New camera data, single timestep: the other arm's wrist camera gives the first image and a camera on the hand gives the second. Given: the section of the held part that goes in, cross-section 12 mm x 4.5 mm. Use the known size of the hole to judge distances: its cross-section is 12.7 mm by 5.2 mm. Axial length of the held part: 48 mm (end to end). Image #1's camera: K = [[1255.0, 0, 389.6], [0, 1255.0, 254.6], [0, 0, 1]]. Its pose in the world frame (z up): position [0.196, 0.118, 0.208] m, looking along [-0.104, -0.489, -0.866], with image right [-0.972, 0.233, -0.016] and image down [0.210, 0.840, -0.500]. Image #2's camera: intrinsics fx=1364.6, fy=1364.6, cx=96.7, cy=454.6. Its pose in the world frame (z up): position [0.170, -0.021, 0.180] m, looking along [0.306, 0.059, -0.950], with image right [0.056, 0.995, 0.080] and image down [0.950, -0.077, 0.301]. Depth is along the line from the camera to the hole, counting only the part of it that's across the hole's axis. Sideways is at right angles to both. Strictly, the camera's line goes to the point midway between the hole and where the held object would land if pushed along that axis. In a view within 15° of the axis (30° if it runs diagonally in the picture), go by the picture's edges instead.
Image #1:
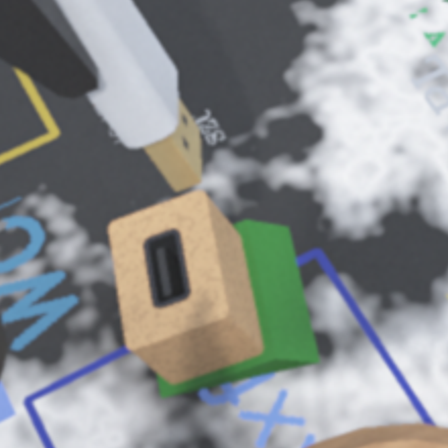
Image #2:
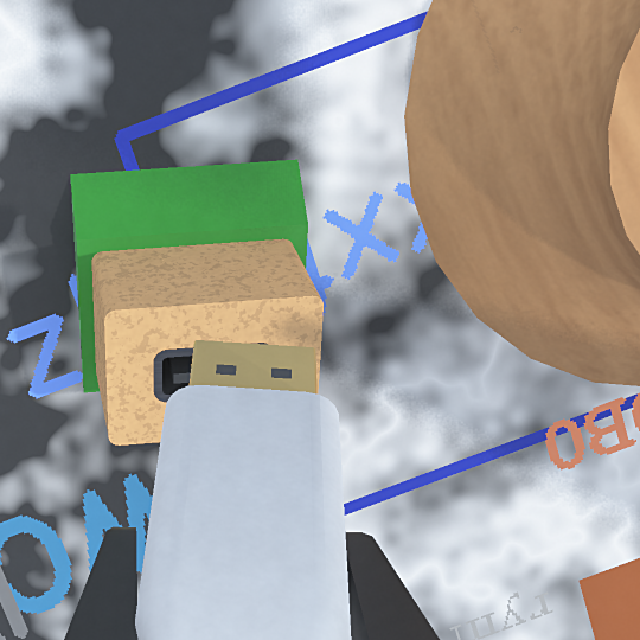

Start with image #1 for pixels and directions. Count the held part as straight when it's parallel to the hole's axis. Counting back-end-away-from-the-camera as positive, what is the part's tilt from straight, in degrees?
11 degrees
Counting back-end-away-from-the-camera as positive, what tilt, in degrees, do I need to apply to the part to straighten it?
-11 degrees
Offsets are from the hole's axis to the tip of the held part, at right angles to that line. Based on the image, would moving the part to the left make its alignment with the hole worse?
No
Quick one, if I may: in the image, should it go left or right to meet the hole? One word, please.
left
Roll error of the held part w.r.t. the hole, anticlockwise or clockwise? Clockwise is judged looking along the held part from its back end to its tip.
Clockwise
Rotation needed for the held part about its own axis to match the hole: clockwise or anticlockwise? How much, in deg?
Anticlockwise, 2°
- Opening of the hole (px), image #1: [166, 268]
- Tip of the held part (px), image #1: [188, 160]
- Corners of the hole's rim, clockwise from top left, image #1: [147, 242], [174, 232], [185, 294], [158, 304]
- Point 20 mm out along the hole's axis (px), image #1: [114, 215]
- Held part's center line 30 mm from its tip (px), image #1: [90, 19]
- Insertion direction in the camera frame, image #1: [0.26, 0.43, 0.86]
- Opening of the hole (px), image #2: [213, 372]
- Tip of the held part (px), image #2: [253, 362]
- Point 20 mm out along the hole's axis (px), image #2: [243, 460]
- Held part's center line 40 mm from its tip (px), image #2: [241, 626]
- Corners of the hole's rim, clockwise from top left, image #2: [162, 357], [265, 350], [264, 387], [162, 394]
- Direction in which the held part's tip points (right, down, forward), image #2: [0.12, -0.56, 0.82]
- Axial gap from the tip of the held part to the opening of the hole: 26 mm
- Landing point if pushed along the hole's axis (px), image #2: [211, 255]
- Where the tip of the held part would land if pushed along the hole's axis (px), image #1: [248, 235]
